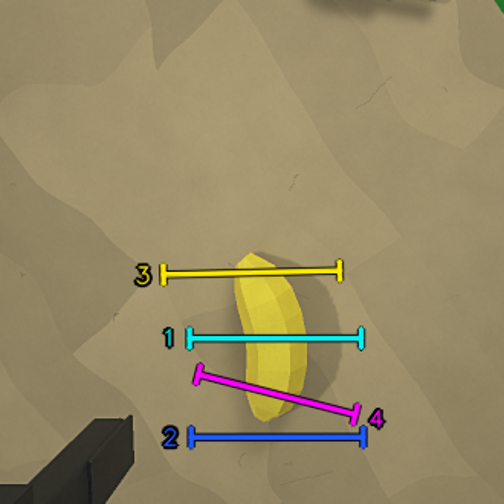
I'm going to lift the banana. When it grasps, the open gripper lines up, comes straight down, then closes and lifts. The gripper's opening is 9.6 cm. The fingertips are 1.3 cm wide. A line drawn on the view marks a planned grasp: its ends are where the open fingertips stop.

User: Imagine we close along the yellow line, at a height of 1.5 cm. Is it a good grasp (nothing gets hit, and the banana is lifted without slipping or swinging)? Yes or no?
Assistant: No
